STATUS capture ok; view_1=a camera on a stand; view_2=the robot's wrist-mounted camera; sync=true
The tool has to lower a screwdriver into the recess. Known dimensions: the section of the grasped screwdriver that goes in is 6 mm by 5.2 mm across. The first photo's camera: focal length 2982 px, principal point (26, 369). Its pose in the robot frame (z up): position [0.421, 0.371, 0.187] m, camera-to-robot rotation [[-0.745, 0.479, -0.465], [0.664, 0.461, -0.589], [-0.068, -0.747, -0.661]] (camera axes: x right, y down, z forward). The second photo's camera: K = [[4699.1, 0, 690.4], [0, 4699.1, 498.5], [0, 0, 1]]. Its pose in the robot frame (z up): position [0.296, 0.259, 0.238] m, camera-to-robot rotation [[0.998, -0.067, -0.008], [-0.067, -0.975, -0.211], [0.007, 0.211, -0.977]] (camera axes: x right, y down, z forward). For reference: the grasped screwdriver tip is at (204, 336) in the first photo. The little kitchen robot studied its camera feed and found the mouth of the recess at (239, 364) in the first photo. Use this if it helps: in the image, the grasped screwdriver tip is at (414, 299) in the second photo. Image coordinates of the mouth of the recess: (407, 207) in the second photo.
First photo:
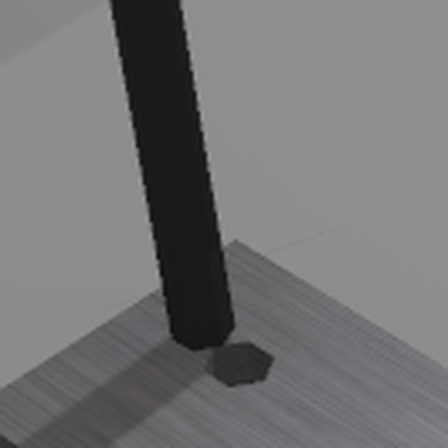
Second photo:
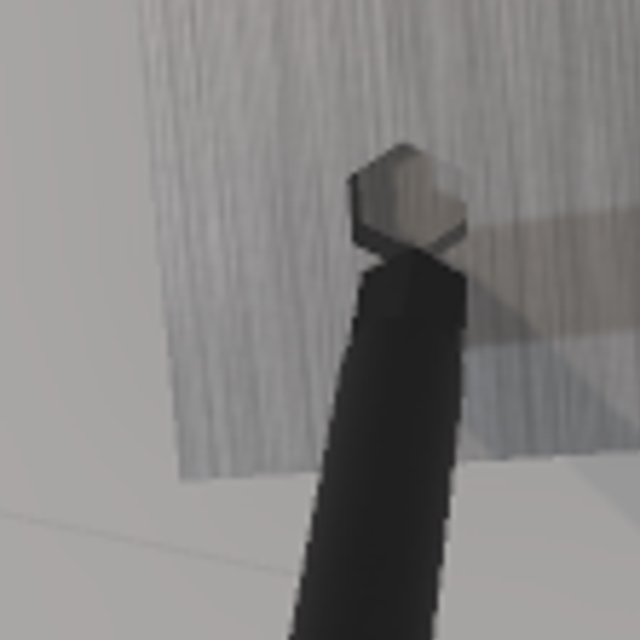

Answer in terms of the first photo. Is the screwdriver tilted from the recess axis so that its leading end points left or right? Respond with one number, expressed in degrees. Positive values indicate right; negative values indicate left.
6.6
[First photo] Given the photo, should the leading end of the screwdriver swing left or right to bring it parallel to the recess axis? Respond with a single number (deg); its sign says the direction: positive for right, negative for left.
-6.6
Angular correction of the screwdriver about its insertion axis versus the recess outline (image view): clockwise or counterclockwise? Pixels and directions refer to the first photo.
counterclockwise
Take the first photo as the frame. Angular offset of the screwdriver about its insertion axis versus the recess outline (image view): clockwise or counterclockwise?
clockwise
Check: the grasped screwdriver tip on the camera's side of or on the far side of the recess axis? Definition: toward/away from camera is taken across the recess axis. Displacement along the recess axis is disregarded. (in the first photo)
Far side
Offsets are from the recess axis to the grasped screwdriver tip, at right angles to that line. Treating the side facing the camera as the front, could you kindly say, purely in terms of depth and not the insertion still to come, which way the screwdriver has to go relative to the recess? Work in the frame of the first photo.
Toward the front
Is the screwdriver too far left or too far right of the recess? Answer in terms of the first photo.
left
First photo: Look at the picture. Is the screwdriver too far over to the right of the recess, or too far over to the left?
left
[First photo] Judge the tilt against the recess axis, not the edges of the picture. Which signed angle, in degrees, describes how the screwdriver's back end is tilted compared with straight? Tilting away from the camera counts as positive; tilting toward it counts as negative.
+8.8°
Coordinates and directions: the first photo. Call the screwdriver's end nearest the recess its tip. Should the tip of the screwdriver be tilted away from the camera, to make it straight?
Yes
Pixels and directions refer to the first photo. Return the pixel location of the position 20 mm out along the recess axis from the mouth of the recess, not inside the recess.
(234, 191)
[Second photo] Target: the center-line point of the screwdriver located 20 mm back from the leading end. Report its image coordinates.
(390, 455)
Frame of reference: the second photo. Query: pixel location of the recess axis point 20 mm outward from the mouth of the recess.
(384, 274)
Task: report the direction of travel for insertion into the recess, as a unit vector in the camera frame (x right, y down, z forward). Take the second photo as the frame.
[-0.01, -0.21, 0.98]
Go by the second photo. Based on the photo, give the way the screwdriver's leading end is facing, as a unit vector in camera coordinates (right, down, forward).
[0.00, -0.39, 0.92]
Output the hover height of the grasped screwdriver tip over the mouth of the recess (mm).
0.6
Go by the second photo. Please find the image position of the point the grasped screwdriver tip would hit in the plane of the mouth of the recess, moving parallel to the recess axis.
(414, 297)
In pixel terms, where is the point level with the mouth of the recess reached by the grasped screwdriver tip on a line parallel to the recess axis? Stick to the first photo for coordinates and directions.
(204, 341)
